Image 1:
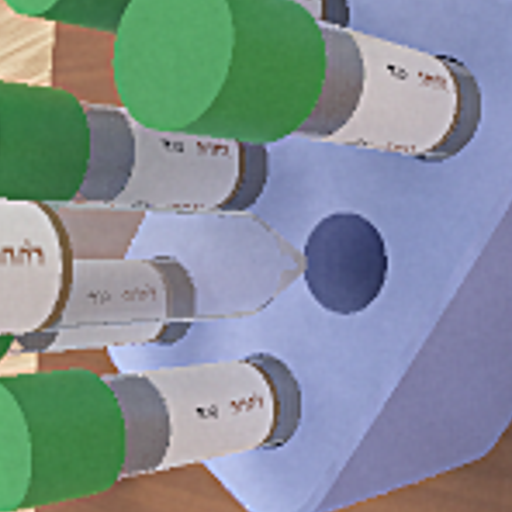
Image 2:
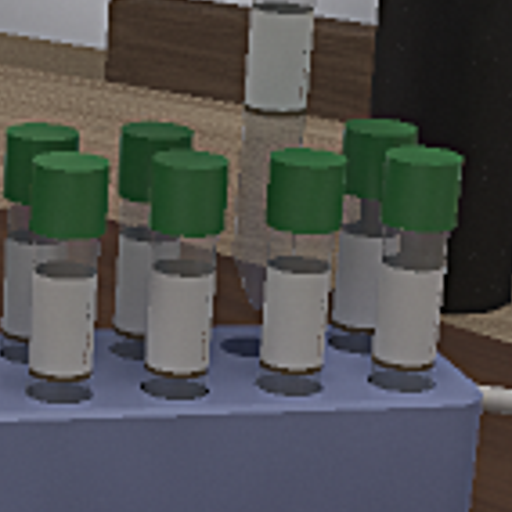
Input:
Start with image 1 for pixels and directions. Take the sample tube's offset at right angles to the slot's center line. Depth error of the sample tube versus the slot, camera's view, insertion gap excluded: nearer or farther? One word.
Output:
farther
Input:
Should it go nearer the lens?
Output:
Yes
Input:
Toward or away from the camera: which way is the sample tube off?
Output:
Away from the camera
